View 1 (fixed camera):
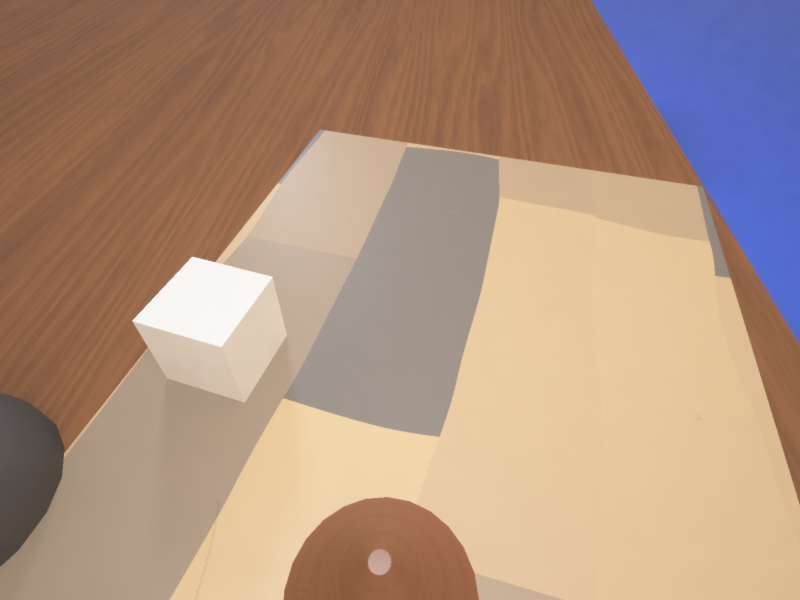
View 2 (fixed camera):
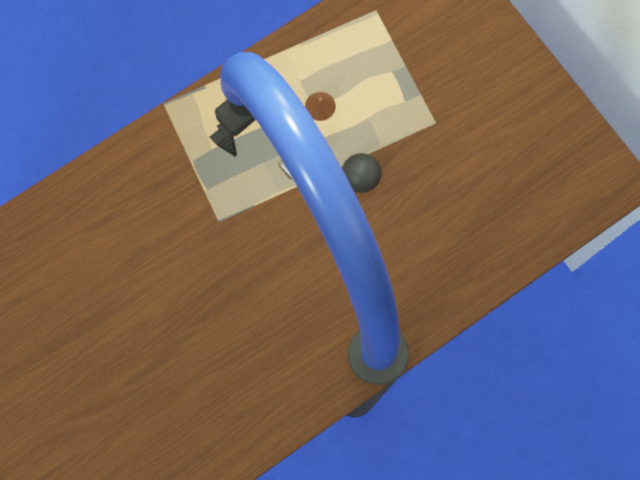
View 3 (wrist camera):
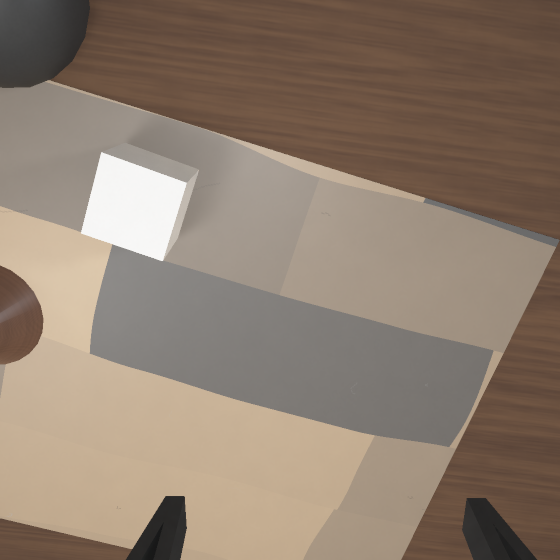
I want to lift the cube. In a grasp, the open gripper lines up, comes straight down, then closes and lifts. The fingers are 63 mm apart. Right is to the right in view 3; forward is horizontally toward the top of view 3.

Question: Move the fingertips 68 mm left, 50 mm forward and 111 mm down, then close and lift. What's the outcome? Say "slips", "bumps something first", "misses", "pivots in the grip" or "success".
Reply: success
